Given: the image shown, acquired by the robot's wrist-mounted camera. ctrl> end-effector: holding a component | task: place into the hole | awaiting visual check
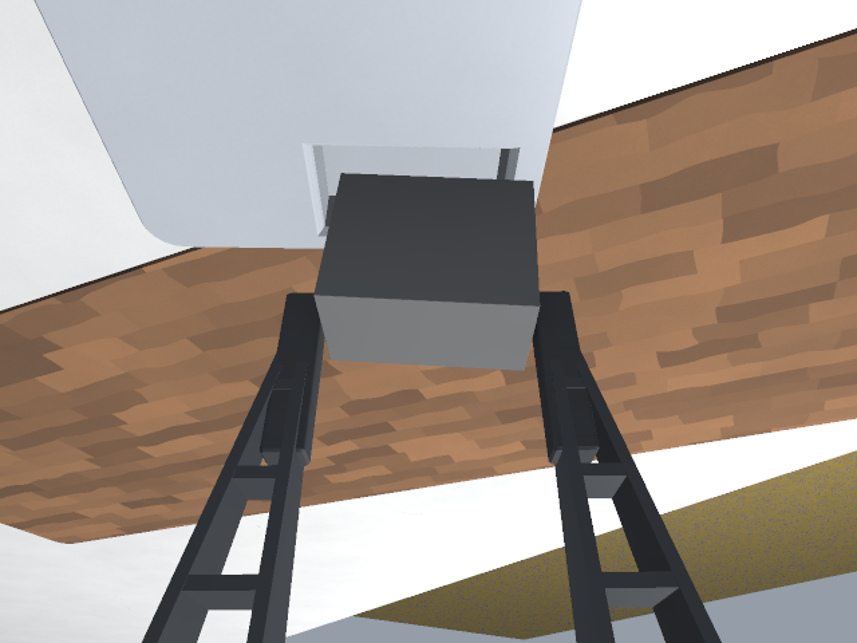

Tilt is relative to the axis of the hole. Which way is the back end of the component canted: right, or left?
It's canted left.
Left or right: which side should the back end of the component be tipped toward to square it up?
Right
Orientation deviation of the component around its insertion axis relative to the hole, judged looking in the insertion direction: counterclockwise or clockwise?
counterclockwise
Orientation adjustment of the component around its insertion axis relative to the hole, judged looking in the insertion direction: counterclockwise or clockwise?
clockwise
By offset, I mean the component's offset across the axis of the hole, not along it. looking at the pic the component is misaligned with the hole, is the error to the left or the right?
to the right
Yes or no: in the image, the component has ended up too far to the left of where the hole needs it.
No
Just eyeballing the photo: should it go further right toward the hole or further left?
It should go further left.
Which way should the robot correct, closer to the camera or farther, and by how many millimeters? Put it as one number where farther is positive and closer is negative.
-2.8 mm
